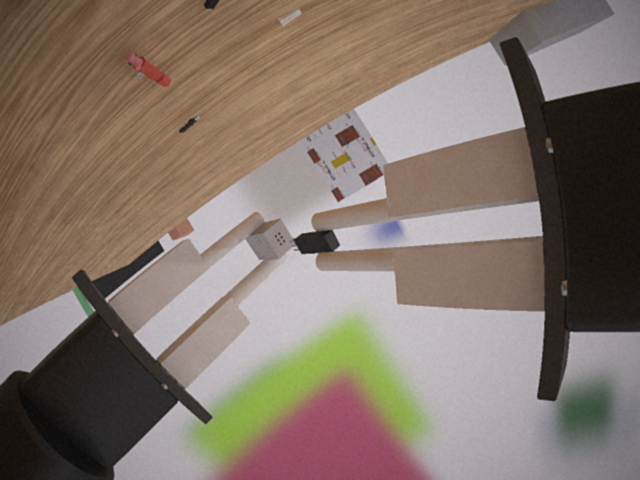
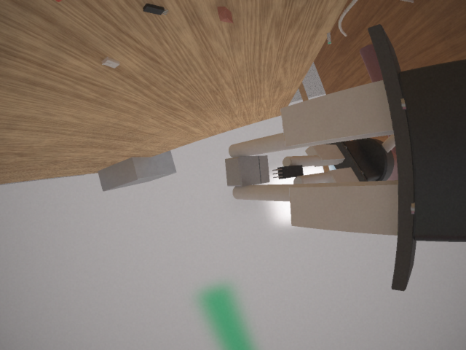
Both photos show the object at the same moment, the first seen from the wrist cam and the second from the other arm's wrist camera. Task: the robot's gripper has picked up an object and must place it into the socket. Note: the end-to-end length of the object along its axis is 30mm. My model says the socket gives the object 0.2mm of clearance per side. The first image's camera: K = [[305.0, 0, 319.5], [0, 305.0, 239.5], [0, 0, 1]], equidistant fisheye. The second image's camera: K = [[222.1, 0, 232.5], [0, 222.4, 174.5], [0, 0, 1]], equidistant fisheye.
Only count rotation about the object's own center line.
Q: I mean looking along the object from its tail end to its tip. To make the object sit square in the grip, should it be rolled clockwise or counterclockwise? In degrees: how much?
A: clockwise, 28 deg

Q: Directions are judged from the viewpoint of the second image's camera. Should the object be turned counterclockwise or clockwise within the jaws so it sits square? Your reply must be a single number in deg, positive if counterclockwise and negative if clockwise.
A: 28
